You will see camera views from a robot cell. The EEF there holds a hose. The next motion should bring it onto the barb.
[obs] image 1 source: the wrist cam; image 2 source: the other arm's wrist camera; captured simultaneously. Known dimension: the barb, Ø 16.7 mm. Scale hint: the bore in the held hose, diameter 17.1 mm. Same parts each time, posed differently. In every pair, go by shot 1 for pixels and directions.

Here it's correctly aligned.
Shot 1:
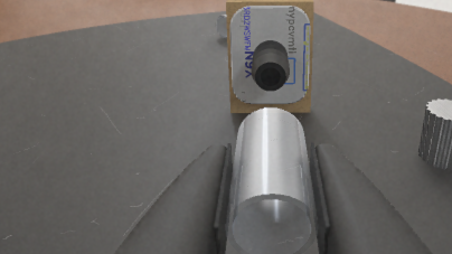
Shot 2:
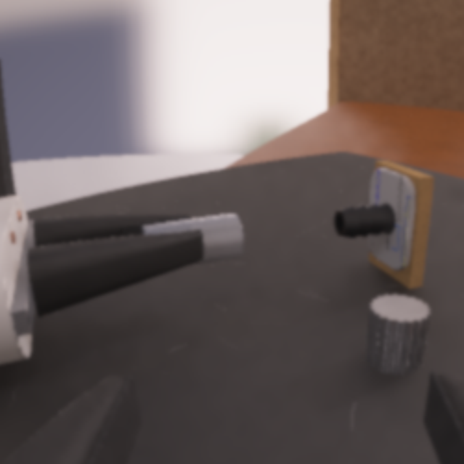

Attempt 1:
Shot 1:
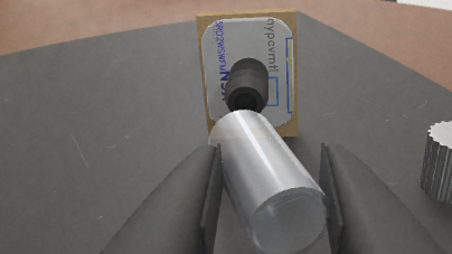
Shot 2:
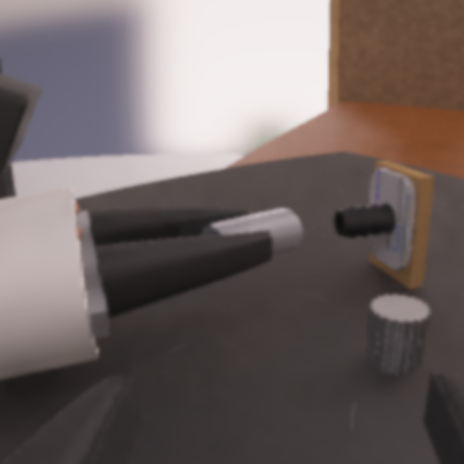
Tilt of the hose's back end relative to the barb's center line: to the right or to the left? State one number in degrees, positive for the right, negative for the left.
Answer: +18

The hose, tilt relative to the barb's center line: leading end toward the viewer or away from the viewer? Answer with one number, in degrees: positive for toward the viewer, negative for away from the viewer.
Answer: -4

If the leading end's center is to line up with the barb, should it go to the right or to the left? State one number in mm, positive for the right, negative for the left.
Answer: 0.0
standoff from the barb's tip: 27.4 mm

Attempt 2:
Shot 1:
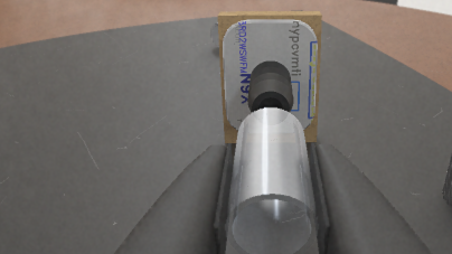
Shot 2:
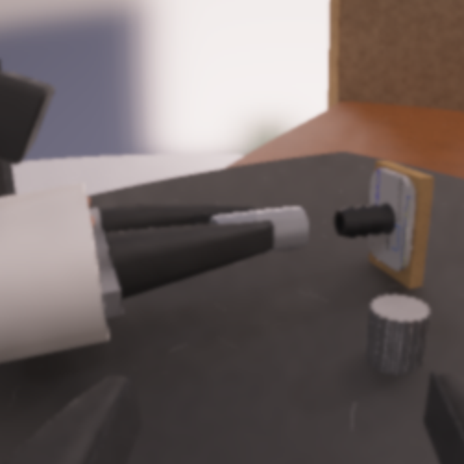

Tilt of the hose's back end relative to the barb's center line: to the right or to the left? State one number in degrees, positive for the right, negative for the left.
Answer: 0

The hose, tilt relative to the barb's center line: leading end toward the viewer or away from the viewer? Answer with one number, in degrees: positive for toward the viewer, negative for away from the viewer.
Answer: 0

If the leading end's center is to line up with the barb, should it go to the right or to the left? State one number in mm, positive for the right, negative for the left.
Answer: 0.0
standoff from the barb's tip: 20.8 mm
